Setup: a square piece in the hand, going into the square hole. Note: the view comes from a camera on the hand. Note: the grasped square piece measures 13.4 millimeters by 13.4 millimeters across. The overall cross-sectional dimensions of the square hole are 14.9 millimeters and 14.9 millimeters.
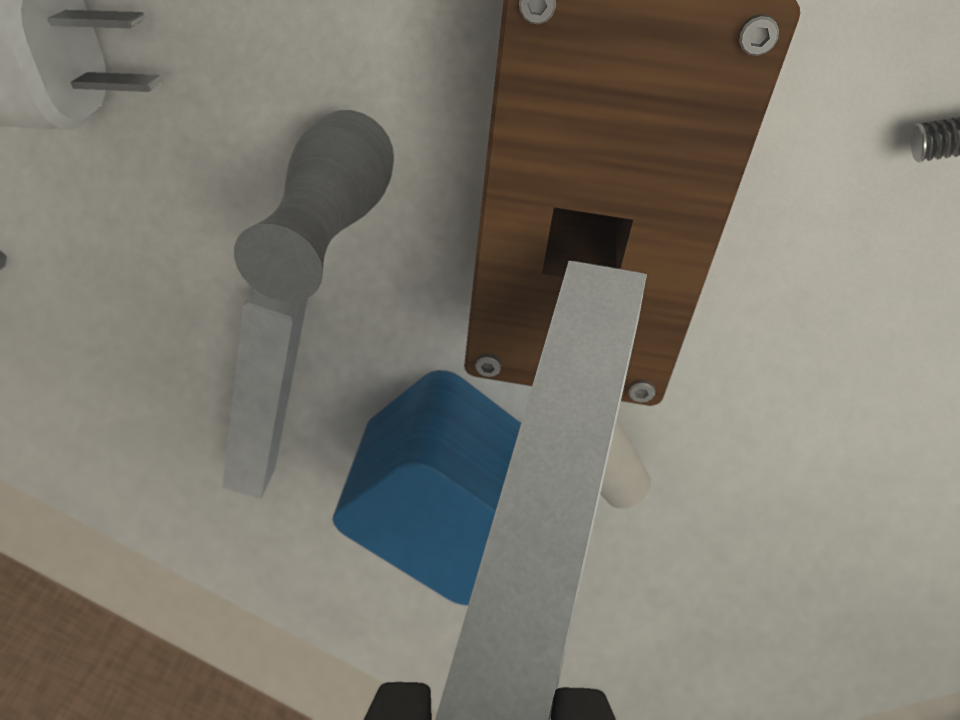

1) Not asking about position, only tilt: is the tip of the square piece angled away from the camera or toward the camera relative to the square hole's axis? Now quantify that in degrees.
toward, 19°
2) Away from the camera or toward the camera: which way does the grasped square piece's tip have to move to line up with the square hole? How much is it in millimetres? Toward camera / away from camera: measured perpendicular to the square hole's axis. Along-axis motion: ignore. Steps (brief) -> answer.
Tip at (605, 287), square hole at (585, 247)
Gap along the axis ≈ 12.2 mm
Pushed straight in, it lands at (606, 252)
Its miss has a component of 3.9 px away from the camera
Scale that way ≈ 4.51 px/mm
Offset = 3.9 / 4.51 = 0.9 mm
Final answer: toward, 0.9 mm
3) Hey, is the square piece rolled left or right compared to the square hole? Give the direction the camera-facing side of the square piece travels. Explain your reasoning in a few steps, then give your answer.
Across its tip, its midline runs from (573, 281) to (638, 293)
Matched to the square hole, that would run from (573, 279) to (638, 295)
So it's rolled about 6° left
Final answer: left
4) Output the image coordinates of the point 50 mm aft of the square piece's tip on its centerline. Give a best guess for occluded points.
(538, 554)
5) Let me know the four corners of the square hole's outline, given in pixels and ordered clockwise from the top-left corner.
(553, 207), (633, 219), (616, 285), (541, 273)
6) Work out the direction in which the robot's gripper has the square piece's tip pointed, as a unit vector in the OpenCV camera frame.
[0.28, -0.83, 0.48]
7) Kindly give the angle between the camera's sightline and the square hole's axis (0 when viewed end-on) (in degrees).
31°
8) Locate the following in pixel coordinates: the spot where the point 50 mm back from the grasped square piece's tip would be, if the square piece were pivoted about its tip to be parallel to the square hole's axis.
(602, 506)
